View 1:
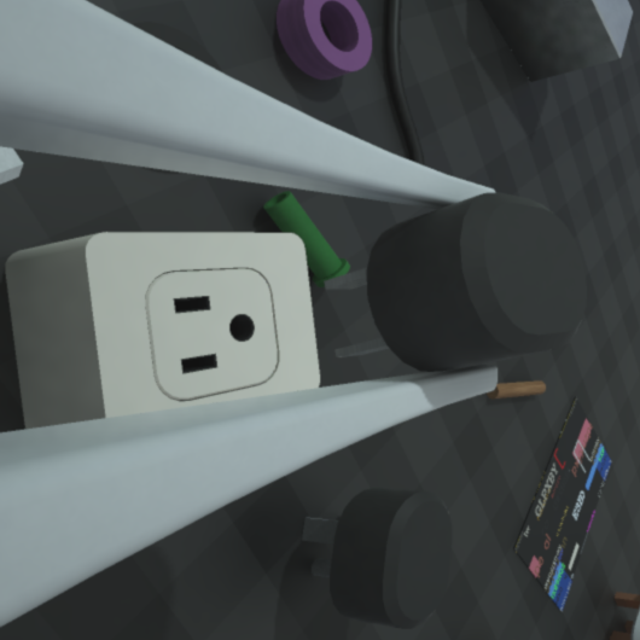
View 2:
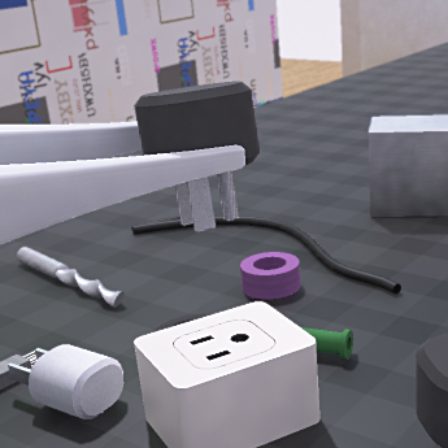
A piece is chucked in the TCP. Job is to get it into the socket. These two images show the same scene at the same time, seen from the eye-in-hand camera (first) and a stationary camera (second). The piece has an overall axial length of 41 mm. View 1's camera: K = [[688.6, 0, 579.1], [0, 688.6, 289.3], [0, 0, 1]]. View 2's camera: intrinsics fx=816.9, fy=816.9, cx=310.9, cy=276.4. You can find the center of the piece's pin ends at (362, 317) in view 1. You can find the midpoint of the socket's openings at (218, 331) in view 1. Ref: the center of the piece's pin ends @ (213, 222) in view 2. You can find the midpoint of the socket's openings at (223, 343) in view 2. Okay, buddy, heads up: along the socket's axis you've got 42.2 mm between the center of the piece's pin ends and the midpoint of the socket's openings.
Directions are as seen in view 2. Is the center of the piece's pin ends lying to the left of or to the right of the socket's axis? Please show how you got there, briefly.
Tip at (213, 222), socket at (223, 343)
Gap along the axis ≈ 42.2 mm
Pushed straight in, it lands at (226, 342)
Its miss has a component of 2.7 px right
Scale that way ≈ 3.03 px/mm
Offset = 2.7 / 3.03 = 0.9 mm
Answer: Right

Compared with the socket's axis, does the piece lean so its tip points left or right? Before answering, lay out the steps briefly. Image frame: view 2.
Tip at (213, 222)
30 mm back along its center line: (198, 126)
If it were straight, that would be at (203, 128)
The difference has a component of 5.5 px left
At about 3.37 px/mm, that's 5.5 / 3.37 = 1.6 mm
Its tail end leans asin(1.6 / 30) = 3° that way, so its tip points right
Answer: Right

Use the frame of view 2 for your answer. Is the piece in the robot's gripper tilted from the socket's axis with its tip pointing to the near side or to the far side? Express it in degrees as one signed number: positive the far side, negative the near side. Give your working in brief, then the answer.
If it were straight, the piece would be seen about 70° from end-on
It's seen about 77° from end-on
Its tail end leans 77 - 70 = 7° to the far side, so its tip points to the near side
Answer: -7

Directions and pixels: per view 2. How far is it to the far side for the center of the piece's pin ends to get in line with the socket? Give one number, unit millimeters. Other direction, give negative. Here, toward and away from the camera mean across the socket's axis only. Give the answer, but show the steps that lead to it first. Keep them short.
View 2: tip at (213, 222), socket at (223, 343)
View 1: tip at (362, 317), socket at (218, 331)
Let g be the gap along the axis, d the offset away from view 2's camera, and s the offset to the right in view 2
s ≈ 0.9 mm
In view 2 it looks 37.5 mm out along the axis: 0.88 g + 0.47 d = 37.5
In view 1 it looks 0.0 mm across the axis (down is positive): -0.93 d + 0.36 s = 0.0
Solving: g = 42.4 mm, d = 0.3 mm
Answer: -0.3

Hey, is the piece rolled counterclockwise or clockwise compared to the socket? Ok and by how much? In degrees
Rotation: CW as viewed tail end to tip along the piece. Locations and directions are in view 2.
4° clockwise

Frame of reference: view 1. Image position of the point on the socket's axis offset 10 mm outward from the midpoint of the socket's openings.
(248, 328)

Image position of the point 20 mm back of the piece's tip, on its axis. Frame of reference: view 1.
(442, 296)

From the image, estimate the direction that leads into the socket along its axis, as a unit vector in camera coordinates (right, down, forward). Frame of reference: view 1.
[-0.88, 0.08, 0.46]

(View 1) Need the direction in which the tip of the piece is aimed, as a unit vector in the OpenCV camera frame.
[-0.86, 0.21, 0.47]

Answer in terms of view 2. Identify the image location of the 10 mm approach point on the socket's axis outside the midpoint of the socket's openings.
(221, 316)

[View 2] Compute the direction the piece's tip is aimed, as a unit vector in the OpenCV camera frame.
[0.12, 0.95, 0.30]

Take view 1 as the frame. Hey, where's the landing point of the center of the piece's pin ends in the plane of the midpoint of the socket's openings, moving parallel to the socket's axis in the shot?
(222, 330)

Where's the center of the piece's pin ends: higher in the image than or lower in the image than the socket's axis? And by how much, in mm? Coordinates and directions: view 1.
0.0 mm

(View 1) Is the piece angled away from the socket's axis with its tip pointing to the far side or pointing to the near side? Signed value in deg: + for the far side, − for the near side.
0
